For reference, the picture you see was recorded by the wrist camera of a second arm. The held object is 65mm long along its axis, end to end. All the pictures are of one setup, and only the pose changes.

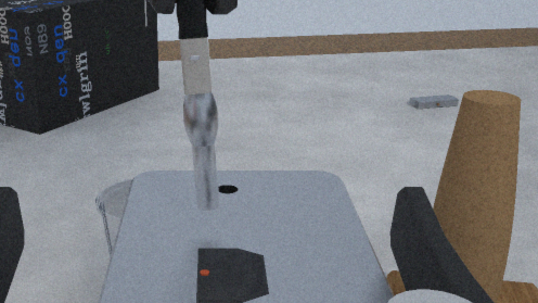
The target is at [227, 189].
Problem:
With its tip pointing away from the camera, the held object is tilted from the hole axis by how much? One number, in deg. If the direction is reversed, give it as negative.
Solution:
-2

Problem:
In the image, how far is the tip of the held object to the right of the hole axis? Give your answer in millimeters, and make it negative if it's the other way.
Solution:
-4.8
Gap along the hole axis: 6.0 mm

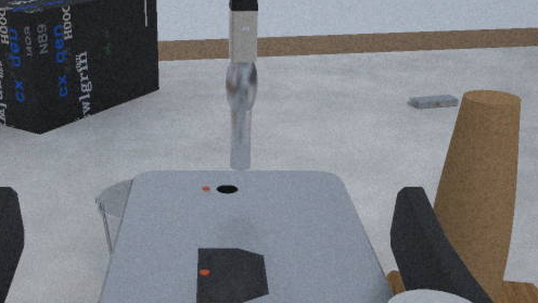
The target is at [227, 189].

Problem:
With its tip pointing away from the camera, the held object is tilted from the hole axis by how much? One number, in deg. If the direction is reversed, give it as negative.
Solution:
0

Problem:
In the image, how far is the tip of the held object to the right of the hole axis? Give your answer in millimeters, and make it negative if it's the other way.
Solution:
+3.4
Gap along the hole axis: 9.2 mm

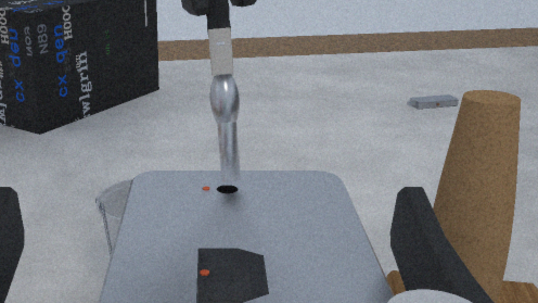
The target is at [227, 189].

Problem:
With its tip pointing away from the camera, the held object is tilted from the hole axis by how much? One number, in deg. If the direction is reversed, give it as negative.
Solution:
-20

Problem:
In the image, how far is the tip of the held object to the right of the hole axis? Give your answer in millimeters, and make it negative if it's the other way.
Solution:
+1.1
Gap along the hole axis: 2.3 mm

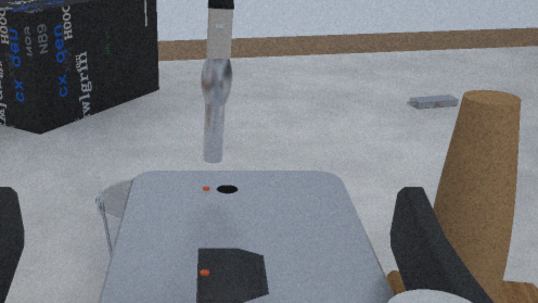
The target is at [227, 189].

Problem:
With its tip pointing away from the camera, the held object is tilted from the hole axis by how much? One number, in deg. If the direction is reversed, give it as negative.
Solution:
+1

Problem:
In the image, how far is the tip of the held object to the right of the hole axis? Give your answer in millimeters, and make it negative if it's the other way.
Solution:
-4.1
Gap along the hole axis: 8.9 mm

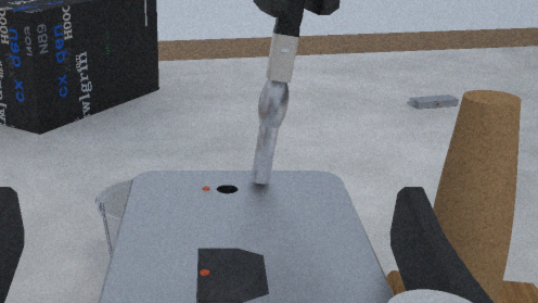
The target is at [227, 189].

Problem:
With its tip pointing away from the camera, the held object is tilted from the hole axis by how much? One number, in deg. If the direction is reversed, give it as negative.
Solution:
-9

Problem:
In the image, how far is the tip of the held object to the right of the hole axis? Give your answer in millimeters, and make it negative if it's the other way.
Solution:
+8.8
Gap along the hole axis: 0.7 mm

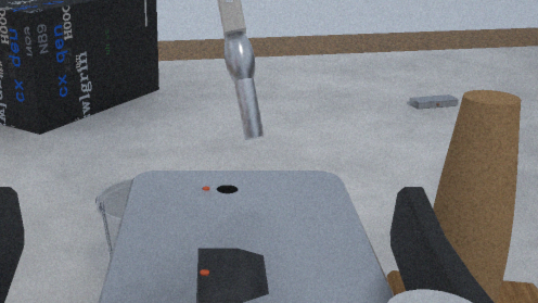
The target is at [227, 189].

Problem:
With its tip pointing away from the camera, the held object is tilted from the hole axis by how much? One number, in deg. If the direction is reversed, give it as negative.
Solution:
-25

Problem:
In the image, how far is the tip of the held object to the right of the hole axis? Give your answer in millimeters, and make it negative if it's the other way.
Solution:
+7.1
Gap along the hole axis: 14.0 mm

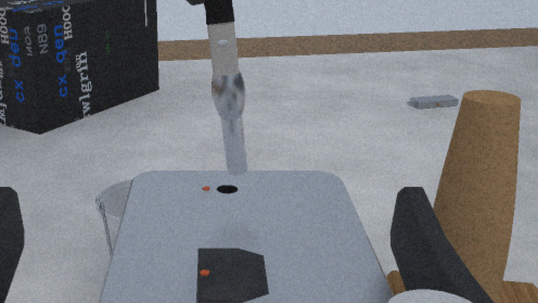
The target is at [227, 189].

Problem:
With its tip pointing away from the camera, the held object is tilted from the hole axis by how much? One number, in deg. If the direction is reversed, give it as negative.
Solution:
+10

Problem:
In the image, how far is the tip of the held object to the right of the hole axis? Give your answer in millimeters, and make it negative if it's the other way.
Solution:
+2.7
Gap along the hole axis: 9.7 mm

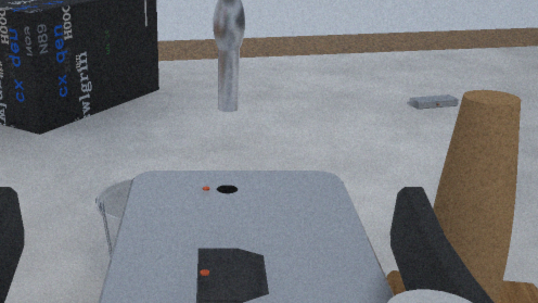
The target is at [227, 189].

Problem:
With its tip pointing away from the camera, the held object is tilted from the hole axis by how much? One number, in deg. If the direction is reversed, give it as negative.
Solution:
0

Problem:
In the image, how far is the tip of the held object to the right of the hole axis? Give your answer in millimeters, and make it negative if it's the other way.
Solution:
0.0
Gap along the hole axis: 22.8 mm
